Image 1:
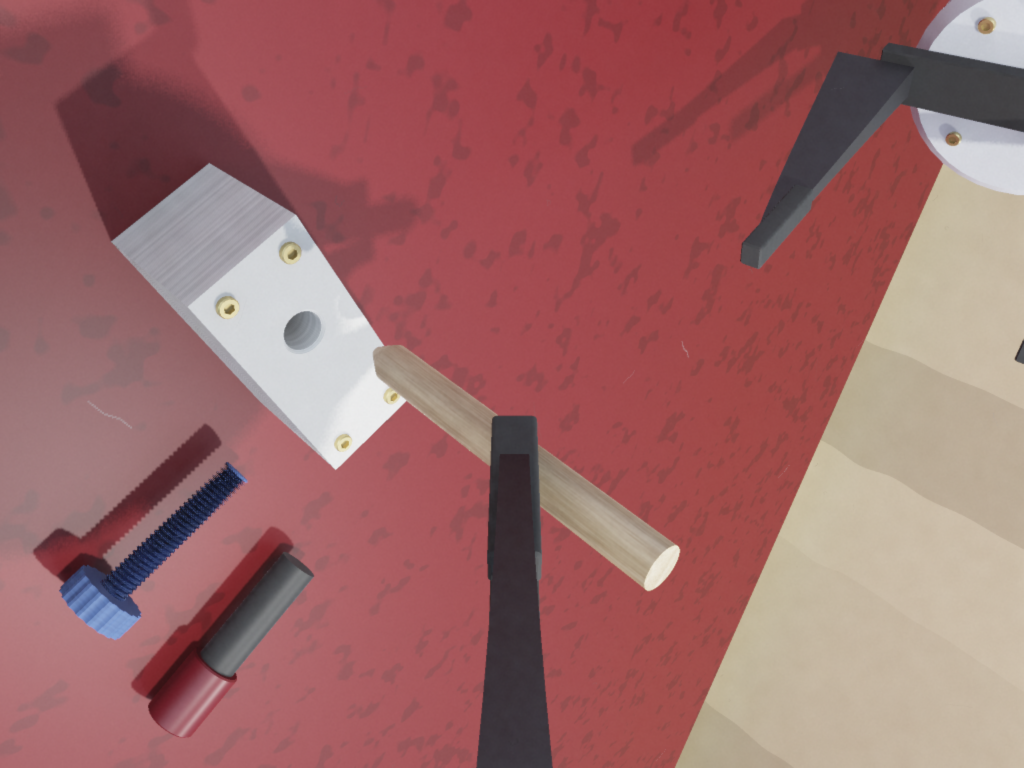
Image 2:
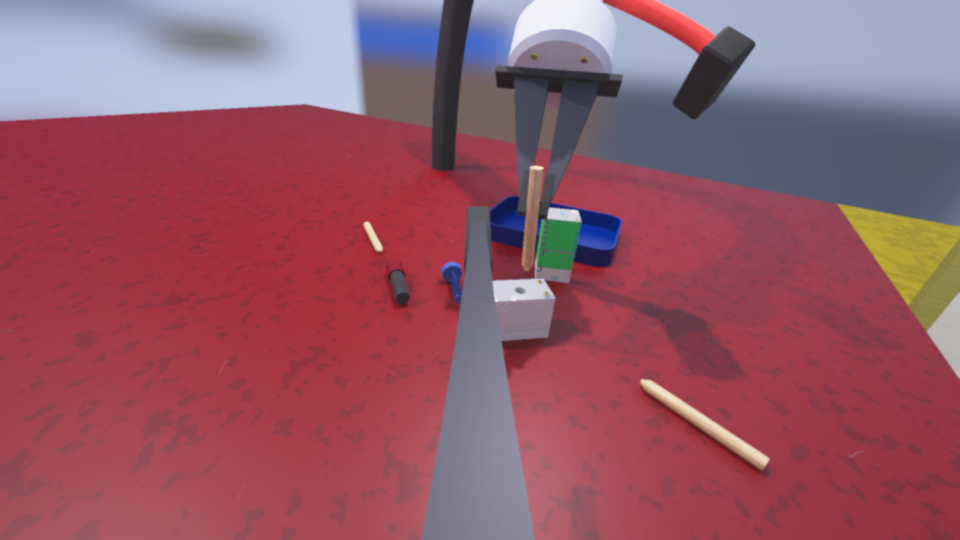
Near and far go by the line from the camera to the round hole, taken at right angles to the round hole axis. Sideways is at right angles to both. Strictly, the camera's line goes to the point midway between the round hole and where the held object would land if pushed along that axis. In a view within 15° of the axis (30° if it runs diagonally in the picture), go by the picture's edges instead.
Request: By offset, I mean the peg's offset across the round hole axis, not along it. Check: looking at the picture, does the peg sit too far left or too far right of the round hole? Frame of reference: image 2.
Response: Too far right

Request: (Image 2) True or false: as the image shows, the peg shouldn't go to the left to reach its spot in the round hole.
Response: False

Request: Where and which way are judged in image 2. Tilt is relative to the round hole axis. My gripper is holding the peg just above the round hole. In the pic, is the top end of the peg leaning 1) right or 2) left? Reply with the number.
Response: 2

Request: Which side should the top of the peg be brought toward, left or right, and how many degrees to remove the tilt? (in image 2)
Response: Right, 2°

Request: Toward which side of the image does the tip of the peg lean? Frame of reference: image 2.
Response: Right

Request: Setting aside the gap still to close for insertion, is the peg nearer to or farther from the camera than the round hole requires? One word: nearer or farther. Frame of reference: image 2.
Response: nearer
